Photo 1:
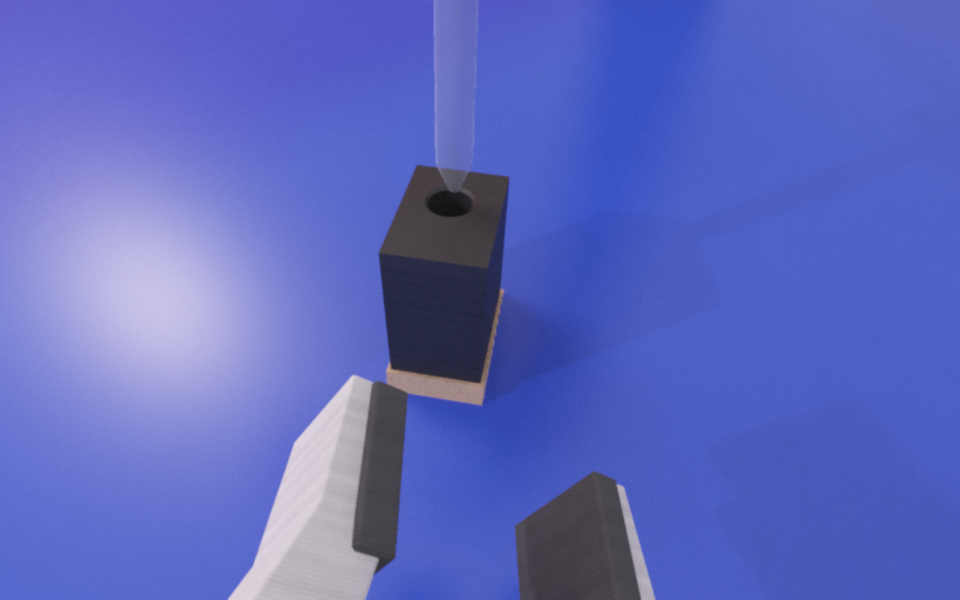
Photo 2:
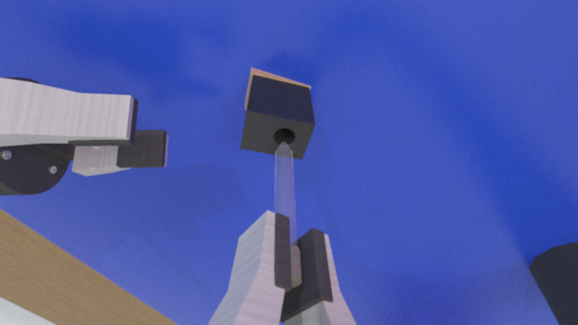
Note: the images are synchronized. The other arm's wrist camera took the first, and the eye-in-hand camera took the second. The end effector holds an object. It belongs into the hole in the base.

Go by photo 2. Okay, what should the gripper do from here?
It's lined up and straight, so push it straight in.
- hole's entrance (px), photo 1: [450, 201]
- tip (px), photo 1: [453, 189]
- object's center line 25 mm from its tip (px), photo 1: [454, 107]
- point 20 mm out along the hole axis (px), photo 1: [450, 138]
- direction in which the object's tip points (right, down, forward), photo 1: [-0.04, 0.70, 0.71]
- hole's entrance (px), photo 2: [284, 137]
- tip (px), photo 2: [283, 143]
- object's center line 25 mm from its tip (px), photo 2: [284, 171]
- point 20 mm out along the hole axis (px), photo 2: [285, 159]
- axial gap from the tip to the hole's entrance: 4.2 mm
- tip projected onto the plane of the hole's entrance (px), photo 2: [283, 139]
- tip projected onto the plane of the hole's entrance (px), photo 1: [453, 202]
